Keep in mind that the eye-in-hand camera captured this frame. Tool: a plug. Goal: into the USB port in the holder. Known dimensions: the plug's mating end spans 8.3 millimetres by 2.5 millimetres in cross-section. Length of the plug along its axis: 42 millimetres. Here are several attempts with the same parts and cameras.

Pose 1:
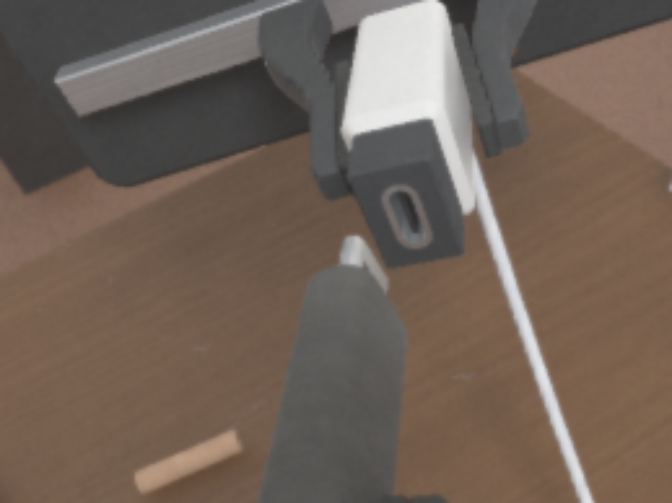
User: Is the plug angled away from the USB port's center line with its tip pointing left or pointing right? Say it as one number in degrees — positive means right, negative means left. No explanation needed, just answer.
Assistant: 2
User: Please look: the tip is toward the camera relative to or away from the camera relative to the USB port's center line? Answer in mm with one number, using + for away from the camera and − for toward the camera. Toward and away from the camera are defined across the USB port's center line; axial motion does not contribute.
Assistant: -1.2
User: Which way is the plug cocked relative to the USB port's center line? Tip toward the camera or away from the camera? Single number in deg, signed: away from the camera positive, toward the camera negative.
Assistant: 0
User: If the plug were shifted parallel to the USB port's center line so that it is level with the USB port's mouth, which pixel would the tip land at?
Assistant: (372, 206)

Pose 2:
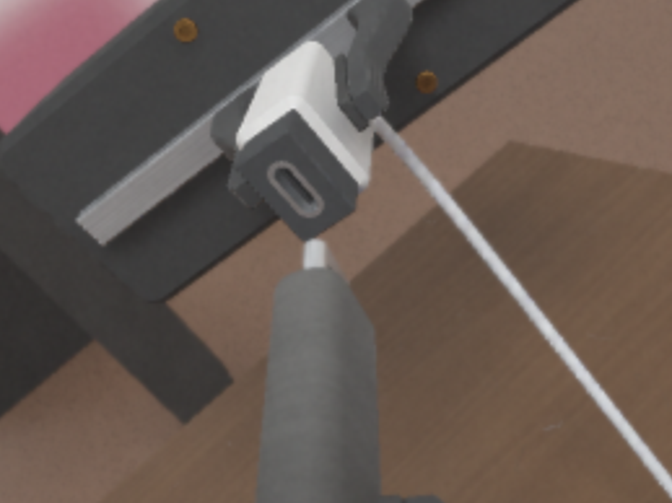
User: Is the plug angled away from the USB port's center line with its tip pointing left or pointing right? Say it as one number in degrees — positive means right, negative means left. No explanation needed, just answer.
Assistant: -6
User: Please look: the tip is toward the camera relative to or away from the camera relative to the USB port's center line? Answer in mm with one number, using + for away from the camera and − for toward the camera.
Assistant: -7.2
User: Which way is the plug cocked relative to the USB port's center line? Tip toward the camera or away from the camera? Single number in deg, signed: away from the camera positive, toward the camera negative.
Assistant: -9
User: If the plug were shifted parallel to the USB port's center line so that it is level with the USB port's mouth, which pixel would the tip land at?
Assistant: (344, 154)

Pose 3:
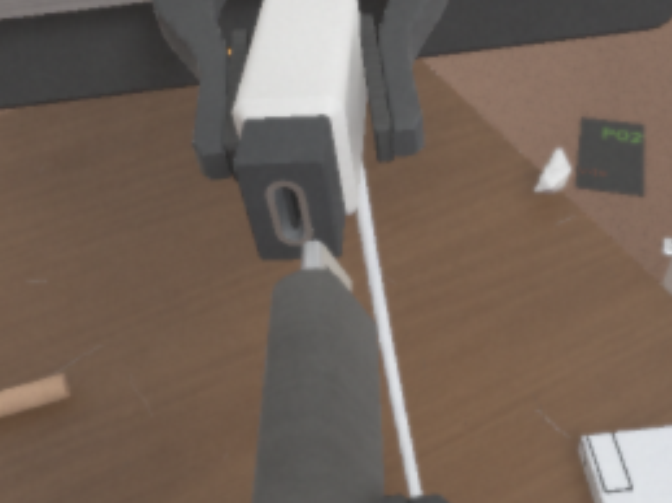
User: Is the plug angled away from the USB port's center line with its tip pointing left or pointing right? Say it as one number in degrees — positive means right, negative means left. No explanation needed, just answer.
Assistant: -3
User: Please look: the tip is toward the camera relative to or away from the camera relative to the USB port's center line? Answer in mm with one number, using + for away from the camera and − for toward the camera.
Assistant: 0.1
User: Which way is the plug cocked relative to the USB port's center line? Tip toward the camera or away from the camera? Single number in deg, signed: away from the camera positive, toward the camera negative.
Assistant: 5
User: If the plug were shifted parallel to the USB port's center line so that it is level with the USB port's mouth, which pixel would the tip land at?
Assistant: (332, 221)

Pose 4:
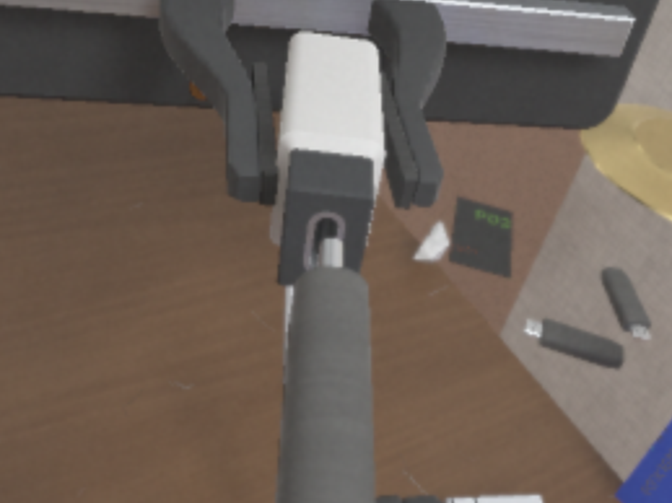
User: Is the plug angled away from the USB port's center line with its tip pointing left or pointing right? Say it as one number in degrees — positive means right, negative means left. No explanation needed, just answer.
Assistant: 0
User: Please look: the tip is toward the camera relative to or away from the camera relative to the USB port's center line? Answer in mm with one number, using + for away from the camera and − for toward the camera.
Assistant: -4.2
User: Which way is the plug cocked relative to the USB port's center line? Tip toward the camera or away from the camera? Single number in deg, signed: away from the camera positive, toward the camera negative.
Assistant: 0
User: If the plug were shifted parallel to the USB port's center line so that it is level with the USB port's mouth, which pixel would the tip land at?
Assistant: (329, 217)

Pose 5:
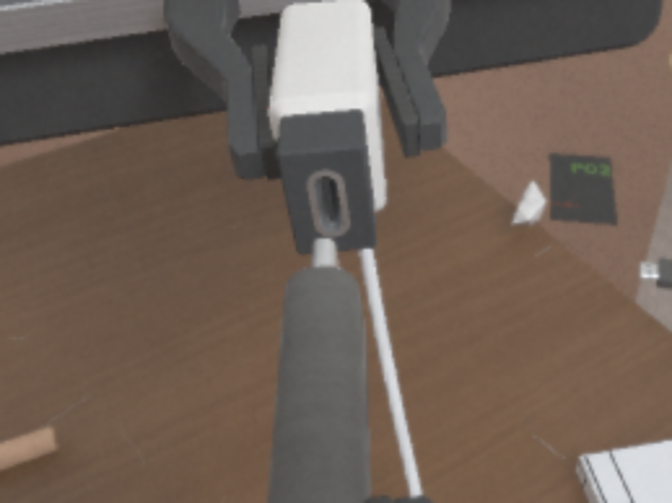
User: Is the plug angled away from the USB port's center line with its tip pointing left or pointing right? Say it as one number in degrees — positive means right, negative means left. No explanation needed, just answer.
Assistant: 0
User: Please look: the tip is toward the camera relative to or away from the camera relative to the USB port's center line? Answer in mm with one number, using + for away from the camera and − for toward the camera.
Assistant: 0.0
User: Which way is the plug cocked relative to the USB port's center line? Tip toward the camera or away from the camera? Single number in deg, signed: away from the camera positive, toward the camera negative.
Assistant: 0
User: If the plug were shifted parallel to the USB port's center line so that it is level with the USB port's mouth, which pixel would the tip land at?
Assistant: (329, 204)

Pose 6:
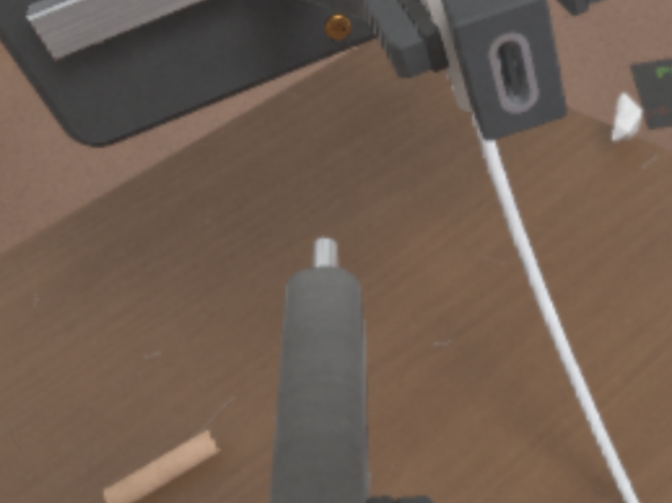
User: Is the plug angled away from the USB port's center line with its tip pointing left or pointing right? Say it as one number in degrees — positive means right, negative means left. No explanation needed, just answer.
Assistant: 4
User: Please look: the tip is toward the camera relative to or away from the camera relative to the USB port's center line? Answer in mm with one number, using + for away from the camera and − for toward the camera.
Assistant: 10.7
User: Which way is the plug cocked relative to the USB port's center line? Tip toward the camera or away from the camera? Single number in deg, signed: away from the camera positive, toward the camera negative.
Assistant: 1
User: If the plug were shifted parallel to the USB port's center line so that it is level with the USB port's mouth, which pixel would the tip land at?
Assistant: (321, 203)

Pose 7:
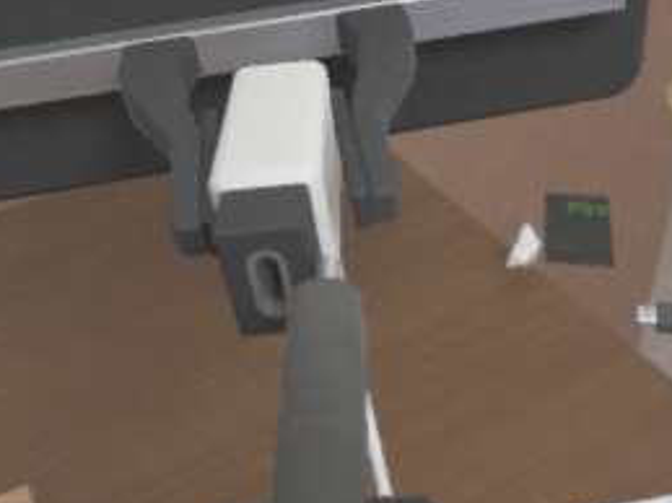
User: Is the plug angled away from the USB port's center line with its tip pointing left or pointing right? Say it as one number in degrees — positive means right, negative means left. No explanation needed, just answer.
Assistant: 0
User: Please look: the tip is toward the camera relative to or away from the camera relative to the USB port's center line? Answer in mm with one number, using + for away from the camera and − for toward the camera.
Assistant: -1.3
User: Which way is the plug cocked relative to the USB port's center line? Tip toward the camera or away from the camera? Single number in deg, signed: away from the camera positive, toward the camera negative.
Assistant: 3
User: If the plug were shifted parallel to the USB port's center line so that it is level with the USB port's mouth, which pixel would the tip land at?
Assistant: (330, 280)

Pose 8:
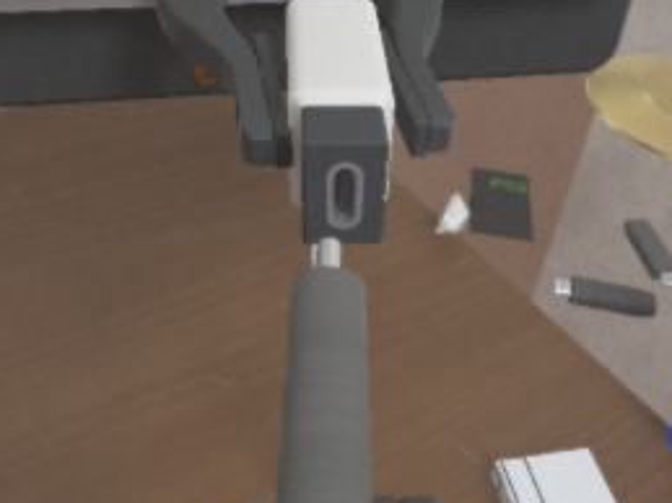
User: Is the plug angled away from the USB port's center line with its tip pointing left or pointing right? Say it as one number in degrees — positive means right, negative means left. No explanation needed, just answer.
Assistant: 3
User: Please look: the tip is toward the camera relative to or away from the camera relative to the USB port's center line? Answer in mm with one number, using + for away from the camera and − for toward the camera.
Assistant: -0.4
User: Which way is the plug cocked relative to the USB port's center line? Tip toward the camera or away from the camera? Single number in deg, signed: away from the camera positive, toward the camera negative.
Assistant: 0
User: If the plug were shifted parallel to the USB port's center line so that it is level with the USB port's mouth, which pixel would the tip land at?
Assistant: (323, 196)
